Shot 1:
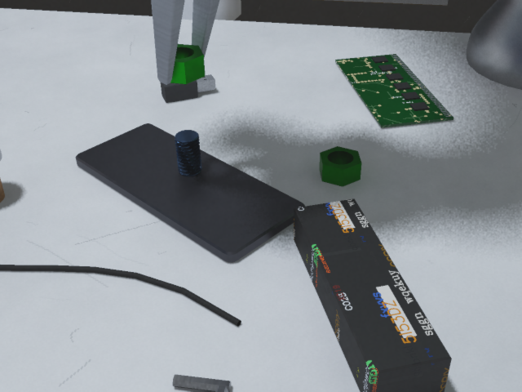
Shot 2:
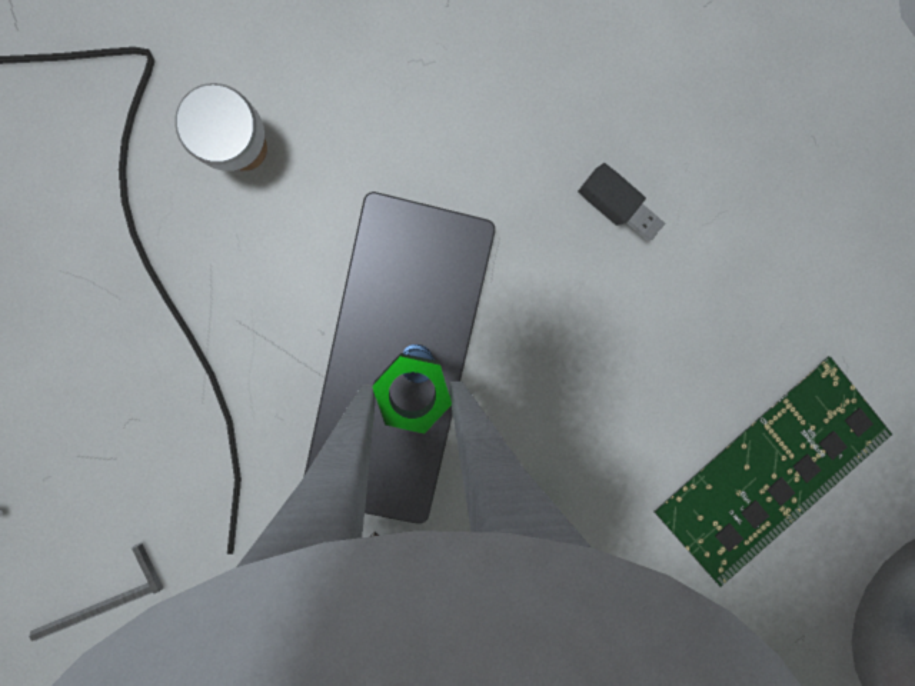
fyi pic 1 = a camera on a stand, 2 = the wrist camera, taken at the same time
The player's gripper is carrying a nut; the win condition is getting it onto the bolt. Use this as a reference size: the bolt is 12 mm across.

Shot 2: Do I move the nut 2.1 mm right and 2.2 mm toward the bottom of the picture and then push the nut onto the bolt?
No. That move goes the wrong way. Move the nut 2.1 mm right and 2.2 mm toward the top of the picture. Then push it straight on.
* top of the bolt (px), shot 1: (186, 135)
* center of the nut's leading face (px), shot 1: (181, 74)
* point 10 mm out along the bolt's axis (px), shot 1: (184, 116)
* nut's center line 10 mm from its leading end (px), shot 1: (179, 53)
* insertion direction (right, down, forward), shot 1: [0.02, 0.81, 0.59]
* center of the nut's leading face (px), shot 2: (412, 389)
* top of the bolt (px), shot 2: (417, 366)
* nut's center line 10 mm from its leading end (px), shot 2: (412, 395)
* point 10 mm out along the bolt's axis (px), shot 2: (418, 370)
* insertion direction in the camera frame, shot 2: [-0.08, -0.09, 0.99]
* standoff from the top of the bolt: 32.6 mm
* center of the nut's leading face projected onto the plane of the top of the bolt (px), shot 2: (411, 373)
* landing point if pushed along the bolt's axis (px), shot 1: (187, 138)
